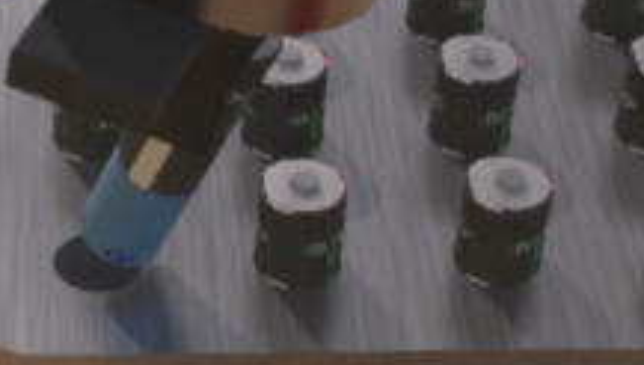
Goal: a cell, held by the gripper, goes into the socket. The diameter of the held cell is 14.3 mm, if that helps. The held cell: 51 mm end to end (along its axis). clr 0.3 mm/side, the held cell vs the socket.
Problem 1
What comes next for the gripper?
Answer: Swing the cell's top 20 degrees left and 8 degrees away from the camera, pivoting on its leading end. Move the cell 4 mm left. Then guide it straight in.
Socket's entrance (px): (97, 261)
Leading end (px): (119, 233)
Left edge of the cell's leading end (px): (78, 223)
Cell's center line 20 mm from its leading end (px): (164, 155)
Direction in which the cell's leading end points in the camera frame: [-0.35, 0.56, 0.75]
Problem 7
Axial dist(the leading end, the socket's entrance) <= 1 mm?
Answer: No
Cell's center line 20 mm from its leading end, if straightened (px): (120, 137)
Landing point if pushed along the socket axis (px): (119, 261)
